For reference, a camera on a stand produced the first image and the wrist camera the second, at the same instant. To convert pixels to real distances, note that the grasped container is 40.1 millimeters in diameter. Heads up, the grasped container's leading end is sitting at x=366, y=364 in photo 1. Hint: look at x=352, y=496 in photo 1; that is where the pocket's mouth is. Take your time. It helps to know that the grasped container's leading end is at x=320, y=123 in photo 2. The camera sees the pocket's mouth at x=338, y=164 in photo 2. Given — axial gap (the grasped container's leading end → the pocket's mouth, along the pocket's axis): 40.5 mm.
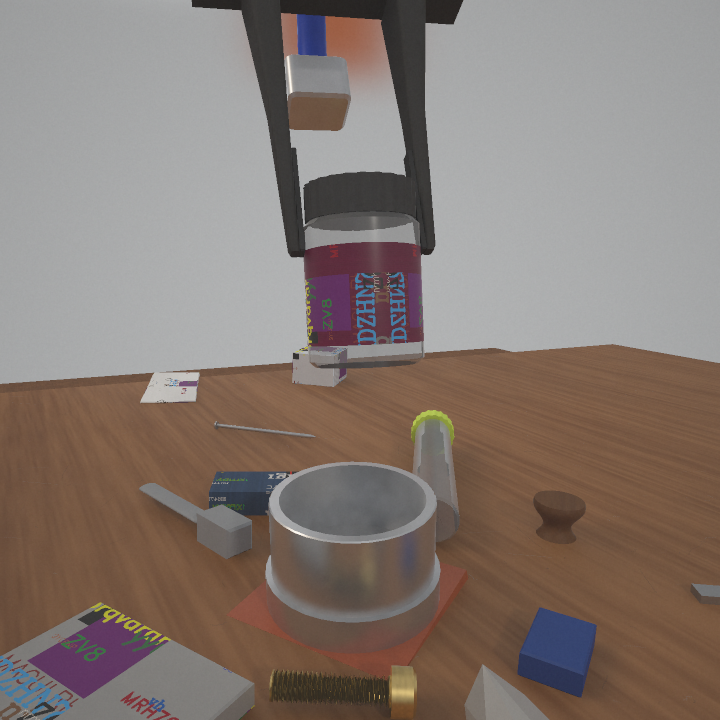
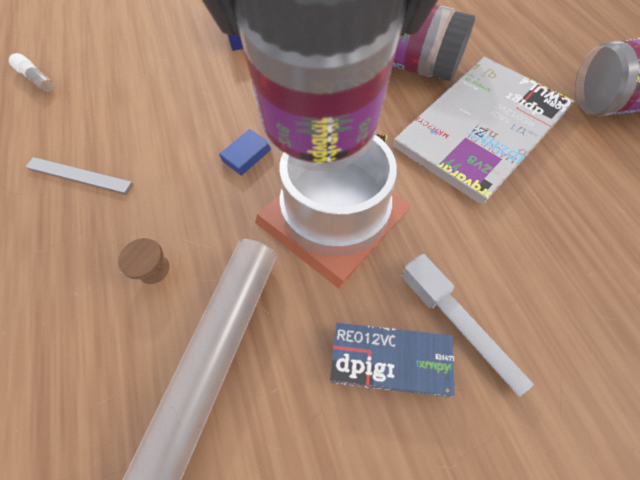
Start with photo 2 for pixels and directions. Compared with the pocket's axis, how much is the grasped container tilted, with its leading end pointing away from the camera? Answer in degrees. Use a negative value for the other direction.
12
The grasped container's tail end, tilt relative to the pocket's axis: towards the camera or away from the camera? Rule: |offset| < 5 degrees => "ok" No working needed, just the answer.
towards
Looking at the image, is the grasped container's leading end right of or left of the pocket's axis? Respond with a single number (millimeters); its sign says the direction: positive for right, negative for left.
-8
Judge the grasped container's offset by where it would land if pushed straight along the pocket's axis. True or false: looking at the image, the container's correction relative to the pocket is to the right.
True
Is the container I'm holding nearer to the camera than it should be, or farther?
It's nearer than it should be.
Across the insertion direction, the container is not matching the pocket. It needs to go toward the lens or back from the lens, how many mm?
Back from the lens, 18 mm.
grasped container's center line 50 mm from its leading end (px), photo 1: x=360, y=219
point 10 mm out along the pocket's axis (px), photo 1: x=352, y=468
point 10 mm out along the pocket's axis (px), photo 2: x=339, y=149
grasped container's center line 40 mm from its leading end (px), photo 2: x=320, y=26
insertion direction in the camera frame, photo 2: [0.00, 0.51, 0.86]
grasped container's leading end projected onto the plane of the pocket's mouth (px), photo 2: x=319, y=194
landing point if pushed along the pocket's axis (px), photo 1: x=366, y=471
